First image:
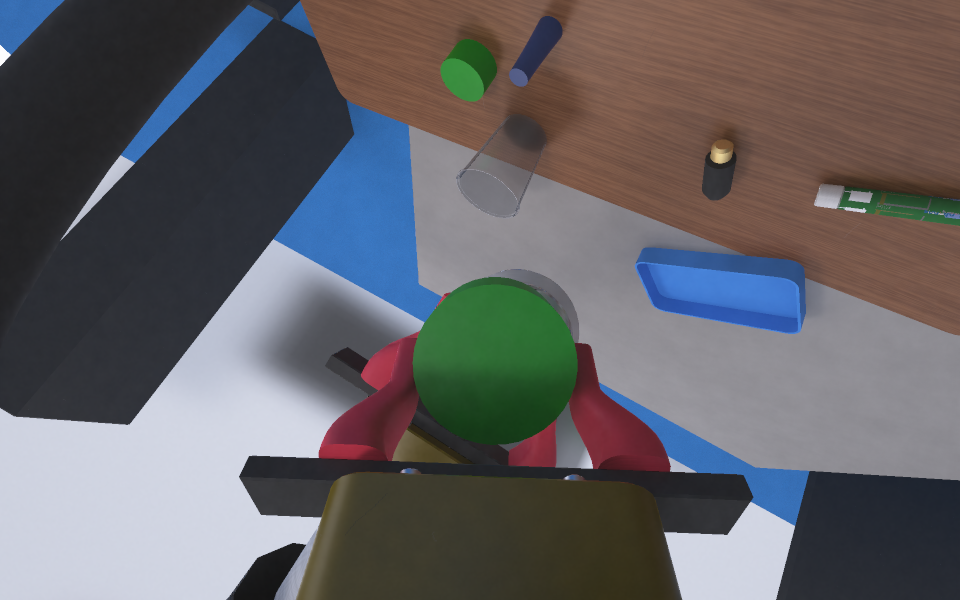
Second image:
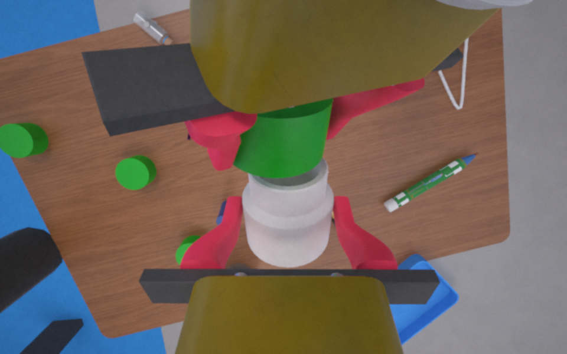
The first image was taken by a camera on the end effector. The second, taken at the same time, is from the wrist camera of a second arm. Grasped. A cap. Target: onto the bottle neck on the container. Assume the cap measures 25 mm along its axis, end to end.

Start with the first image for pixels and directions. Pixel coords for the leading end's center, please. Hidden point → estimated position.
[494, 344]
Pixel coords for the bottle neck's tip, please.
[516, 339]
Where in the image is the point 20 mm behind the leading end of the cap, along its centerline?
[494, 361]
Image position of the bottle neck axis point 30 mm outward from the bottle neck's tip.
[517, 357]
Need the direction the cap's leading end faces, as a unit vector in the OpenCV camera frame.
[0.03, -0.13, 0.99]
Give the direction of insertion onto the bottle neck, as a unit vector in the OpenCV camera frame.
[0.07, -0.07, 0.99]
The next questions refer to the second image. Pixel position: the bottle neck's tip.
[287, 165]
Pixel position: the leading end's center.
[274, 147]
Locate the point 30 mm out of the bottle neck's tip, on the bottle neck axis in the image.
[288, 104]
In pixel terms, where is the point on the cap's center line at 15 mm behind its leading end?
[275, 115]
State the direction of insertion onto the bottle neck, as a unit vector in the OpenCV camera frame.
[0.01, 0.79, 0.62]
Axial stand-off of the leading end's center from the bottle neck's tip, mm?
12 mm
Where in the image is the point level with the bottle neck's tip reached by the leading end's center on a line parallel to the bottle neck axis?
[275, 169]
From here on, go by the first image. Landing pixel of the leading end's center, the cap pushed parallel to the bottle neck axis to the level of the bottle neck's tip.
[496, 338]
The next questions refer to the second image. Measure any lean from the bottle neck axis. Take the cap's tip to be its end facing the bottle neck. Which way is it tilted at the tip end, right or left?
left
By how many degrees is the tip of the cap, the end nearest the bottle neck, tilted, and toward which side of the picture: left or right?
3° to the left
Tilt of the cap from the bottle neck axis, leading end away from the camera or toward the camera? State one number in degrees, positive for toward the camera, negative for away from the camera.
-2
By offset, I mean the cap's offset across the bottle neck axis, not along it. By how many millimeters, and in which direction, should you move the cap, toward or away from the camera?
3 mm away from the camera
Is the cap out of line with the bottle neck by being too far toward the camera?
Yes
